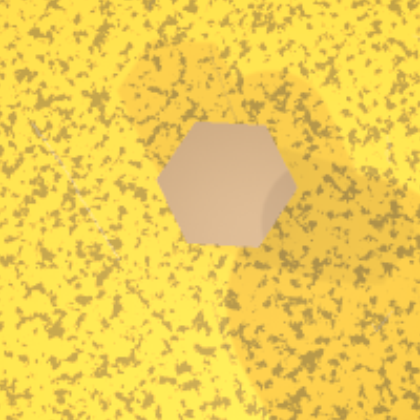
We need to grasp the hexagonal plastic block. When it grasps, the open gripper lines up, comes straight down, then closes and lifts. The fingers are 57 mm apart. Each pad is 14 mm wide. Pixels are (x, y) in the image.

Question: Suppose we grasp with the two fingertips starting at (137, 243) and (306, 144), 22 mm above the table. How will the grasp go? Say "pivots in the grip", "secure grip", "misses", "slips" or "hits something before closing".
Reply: secure grip
